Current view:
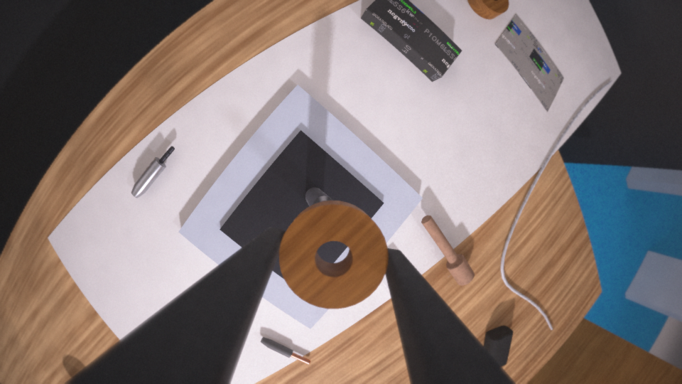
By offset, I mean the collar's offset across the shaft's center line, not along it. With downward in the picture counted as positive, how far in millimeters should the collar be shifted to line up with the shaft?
-9.9 mm
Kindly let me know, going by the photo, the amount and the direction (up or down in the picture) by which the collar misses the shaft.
Down, 9.9 mm
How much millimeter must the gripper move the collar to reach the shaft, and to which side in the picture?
1.1 mm to the right
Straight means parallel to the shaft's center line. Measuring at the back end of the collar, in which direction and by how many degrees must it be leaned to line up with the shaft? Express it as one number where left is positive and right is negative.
-8°
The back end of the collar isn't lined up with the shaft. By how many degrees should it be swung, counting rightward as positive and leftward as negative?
+8°
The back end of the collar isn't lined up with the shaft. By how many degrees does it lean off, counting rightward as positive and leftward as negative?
-8°
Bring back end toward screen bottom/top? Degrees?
Toward screen bottom, 3°
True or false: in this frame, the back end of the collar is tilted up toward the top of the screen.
True
